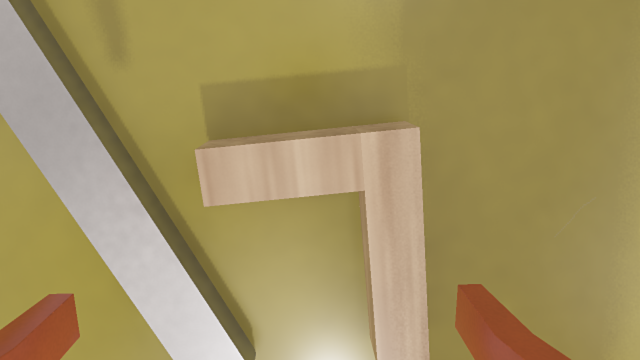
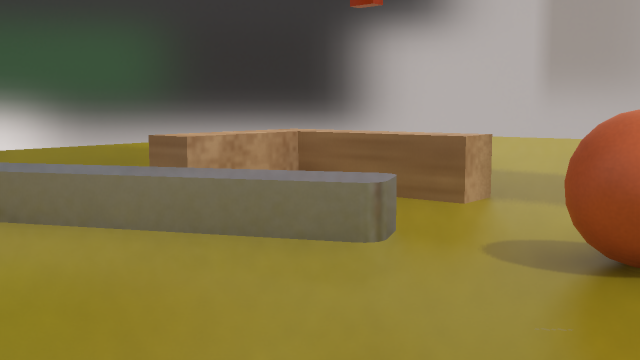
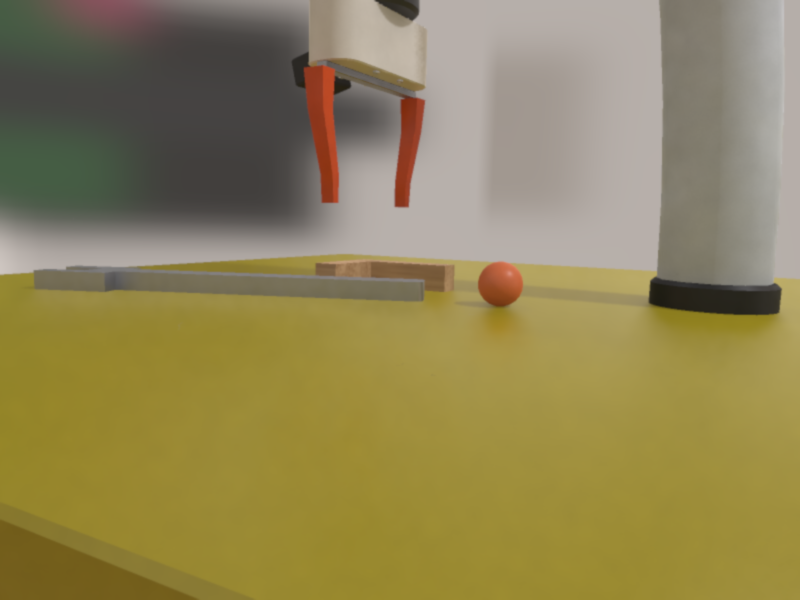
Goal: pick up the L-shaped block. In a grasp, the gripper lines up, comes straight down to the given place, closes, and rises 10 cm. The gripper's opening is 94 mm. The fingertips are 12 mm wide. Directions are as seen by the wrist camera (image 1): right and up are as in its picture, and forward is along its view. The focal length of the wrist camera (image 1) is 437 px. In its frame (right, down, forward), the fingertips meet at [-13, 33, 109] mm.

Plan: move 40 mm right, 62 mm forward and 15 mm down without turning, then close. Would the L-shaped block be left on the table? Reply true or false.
false
